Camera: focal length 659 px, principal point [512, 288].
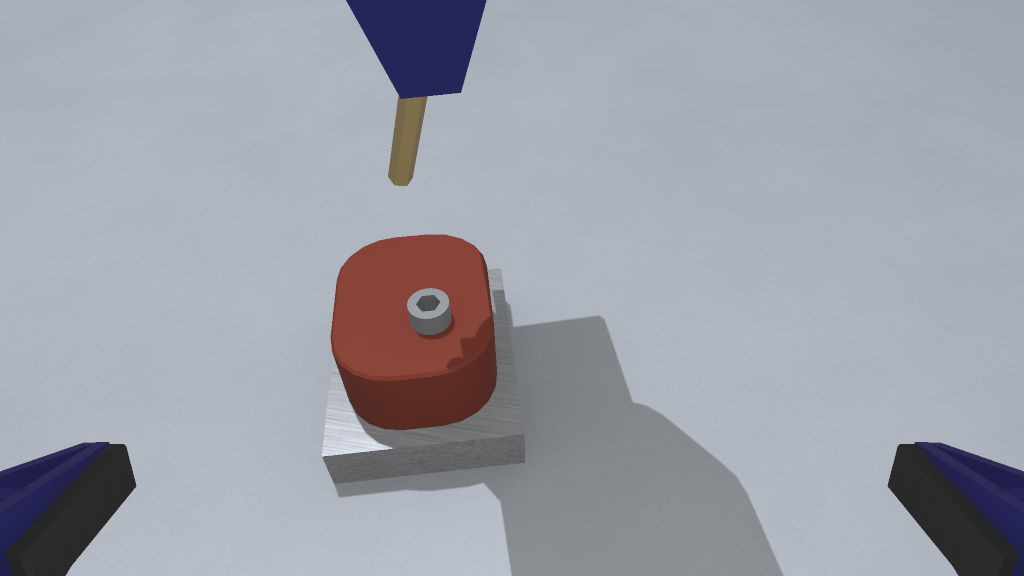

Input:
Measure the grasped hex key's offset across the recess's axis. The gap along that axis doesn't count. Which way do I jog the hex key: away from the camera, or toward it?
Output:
away
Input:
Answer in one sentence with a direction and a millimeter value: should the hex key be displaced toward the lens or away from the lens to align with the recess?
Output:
It should be displaced 1.3 mm away from the lens.
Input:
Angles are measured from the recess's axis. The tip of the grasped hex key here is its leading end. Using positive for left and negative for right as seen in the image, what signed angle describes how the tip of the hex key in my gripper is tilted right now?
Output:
11.7°
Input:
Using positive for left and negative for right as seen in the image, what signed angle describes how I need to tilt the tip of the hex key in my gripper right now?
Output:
-11.7°
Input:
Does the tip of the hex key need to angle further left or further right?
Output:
Further right
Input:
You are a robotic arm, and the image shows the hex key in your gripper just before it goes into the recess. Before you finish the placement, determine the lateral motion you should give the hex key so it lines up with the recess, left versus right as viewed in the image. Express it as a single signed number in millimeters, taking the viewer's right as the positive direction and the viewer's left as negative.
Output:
+1.0 mm
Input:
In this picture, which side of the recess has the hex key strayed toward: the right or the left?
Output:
It has strayed toward the left.
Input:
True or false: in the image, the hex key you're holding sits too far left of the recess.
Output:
True
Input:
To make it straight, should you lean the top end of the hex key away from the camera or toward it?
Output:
away
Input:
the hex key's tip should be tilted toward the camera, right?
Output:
yes
